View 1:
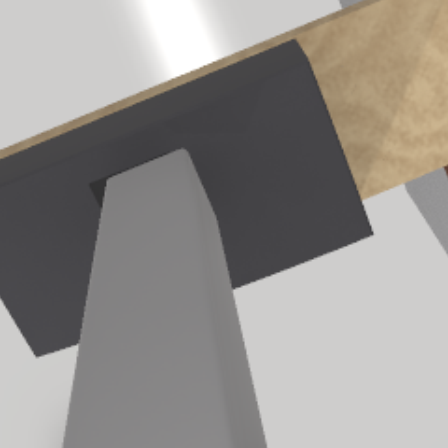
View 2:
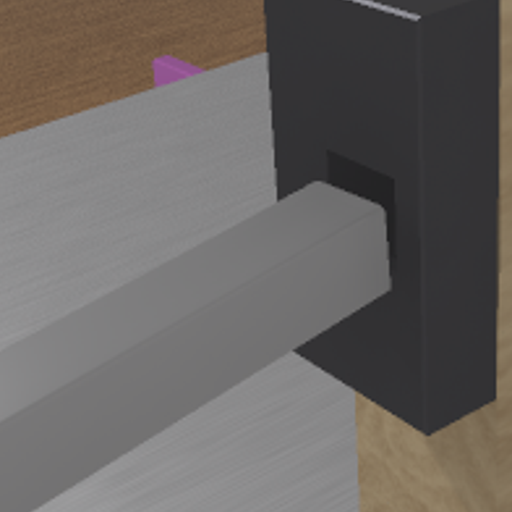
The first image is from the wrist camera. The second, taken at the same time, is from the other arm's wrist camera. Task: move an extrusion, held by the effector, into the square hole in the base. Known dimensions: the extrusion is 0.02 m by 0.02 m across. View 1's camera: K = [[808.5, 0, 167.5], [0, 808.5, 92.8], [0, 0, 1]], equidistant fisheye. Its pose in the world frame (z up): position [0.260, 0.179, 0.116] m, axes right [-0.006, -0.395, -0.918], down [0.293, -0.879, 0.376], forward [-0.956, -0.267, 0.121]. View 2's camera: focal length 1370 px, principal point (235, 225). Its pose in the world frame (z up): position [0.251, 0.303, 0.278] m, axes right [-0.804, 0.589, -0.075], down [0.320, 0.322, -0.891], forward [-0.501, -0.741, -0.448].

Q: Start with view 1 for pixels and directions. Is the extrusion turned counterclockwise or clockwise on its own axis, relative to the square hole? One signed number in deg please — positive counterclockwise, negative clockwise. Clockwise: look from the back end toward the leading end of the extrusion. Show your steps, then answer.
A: Across its leading end, its midline runs from (122, 217) to (202, 185)
Matched to the square hole, that would run from (122, 218) to (202, 185)
So it's rolled about 1° clockwise
Final answer: -1
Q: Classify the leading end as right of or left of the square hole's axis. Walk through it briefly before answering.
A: Leading end at (162, 201), square hole at (147, 205)
Gap along the axis ≈ 3.5 mm
Pushed straight in, it lands at (162, 195)
Its miss has a component of 14.4 px right
Scale that way ≈ 4.28 px/mm
Offset = 14.4 / 4.28 = 3.4 mm
Final answer: right
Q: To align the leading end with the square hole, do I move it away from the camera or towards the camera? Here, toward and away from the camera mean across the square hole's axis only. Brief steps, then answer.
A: View 1: leading end at (162, 201), square hole at (147, 205)
View 2: leading end at (352, 235), square hole at (361, 210)
Let g be the gap along the axis, d the offset away from view 1's camera, and s the offset to the right in view 1
s ≈ 3.4 mm
In view 1 it looks -1.1 mm out along the axis: 0.42 g + 0.91 d - 0.02 s = -1.1
In view 2 it looks 3.7 mm out along the axis: 0.82 g + 0.3 d + 0.49 s = 3.7
Solving: g = 3.5 mm, d = -2.7 mm
Final answer: away
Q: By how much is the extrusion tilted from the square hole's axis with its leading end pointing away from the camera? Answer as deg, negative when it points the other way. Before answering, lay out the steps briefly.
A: Leading end at (162, 201)
50 mm back along its center line: (165, 296)
If it were straight, that would be at (158, 321)
The difference has a component of 24.3 px towards the camera
At about 4.85 px/mm, that's 24.3 / 4.85 = 5.0 mm
Its back end leans asin(5.0 / 50) = 6° that way, so its leading end points away from the camera
Final answer: +6
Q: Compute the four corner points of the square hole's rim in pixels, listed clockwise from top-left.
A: (88, 183), (170, 151), (205, 226), (125, 256)
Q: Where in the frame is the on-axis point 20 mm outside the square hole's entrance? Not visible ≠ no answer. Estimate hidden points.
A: (144, 245)
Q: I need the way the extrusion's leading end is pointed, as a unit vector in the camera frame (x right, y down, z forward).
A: [-0.02, -0.20, 0.98]
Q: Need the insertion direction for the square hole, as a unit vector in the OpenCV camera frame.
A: [0.01, -0.29, 0.96]
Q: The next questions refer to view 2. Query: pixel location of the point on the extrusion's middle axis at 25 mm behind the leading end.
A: (262, 287)
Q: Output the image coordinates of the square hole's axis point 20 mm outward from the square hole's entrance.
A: (285, 241)
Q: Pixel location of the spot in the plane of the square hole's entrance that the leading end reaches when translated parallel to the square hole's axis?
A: (365, 229)
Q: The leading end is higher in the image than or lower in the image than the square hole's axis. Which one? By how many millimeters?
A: 4.1 mm lower
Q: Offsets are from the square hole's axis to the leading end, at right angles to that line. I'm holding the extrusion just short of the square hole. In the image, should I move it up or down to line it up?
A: up
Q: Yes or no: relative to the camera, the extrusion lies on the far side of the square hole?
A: Yes
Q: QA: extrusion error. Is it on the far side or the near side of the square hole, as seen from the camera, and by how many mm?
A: Far side, 1.5 mm
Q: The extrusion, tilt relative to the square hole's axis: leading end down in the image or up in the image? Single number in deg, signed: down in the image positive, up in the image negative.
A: -6
